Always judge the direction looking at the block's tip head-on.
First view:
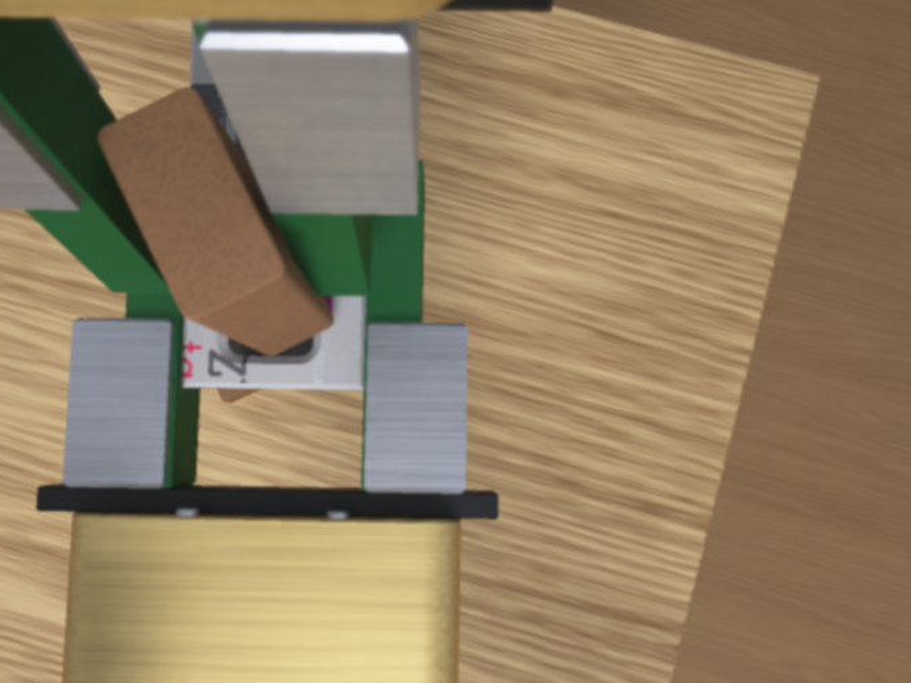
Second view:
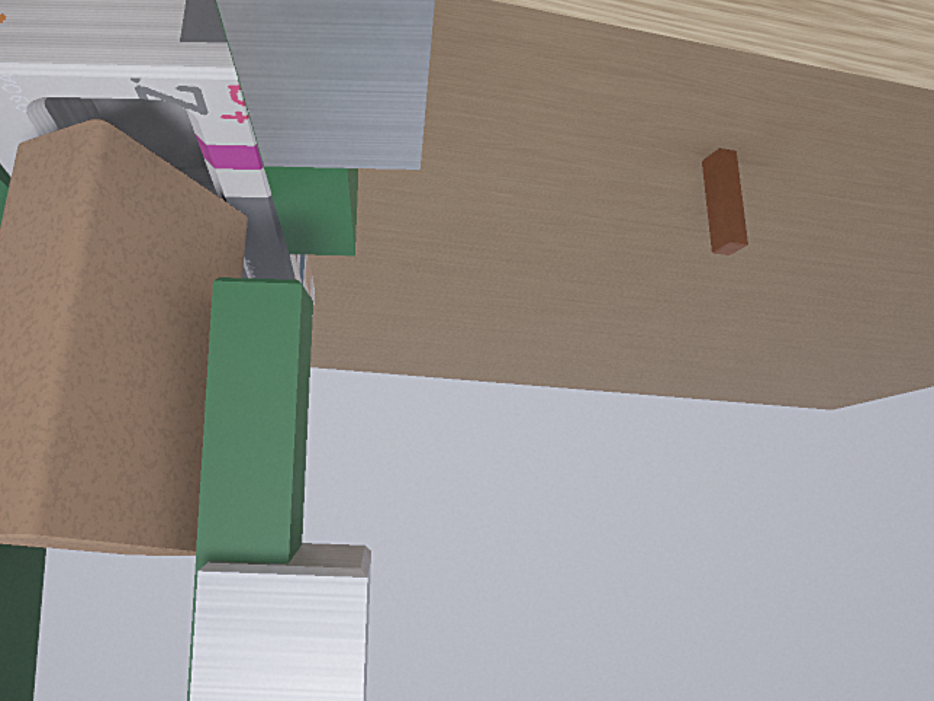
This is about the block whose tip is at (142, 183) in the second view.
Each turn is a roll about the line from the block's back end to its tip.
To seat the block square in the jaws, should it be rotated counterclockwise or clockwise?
counterclockwise
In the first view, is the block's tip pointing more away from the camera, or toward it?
away
